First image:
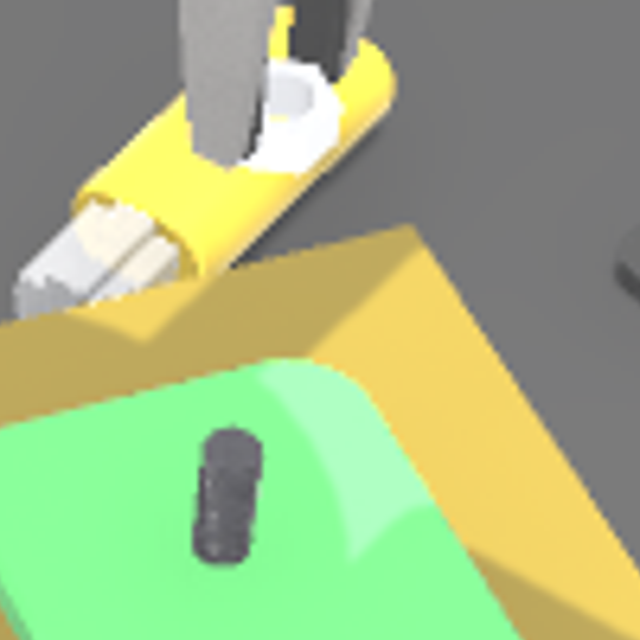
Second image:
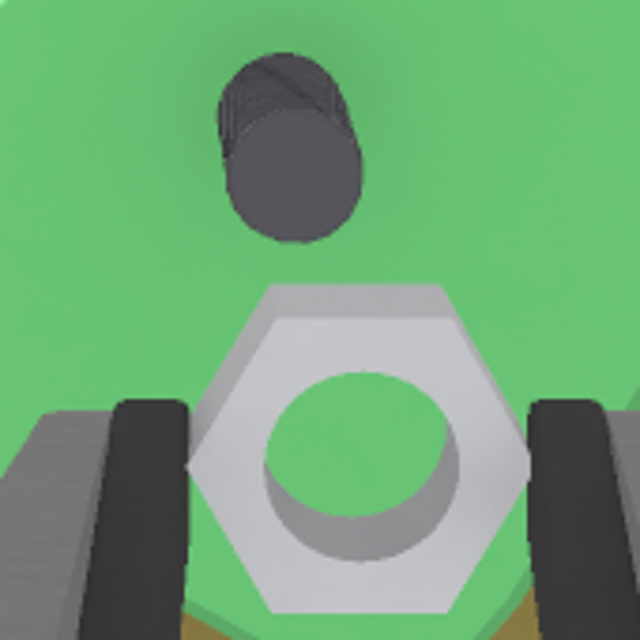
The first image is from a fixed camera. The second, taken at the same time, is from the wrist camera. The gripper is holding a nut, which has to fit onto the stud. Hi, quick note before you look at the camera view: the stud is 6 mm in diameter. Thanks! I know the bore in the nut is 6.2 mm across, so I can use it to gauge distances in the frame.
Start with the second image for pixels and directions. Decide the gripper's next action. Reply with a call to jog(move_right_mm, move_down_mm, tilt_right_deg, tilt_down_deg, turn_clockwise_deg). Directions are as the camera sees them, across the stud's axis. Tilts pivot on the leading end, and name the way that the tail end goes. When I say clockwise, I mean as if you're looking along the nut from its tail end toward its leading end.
jog(-0.1, 0.0, 0, 0, 0)
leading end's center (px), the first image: (275, 137)
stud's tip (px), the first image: (233, 447)
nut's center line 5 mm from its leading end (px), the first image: (281, 96)
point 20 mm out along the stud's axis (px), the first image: (254, 296)
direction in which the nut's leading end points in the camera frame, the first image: [-0.07, 0.72, 0.69]
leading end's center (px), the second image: (352, 425)
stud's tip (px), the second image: (295, 177)
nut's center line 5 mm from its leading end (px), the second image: (361, 466)
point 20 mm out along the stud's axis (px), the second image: (319, 285)
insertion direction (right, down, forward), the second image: [-0.05, -0.15, 0.99]
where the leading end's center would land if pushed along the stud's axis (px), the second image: (297, 177)
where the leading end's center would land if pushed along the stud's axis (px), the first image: (233, 447)
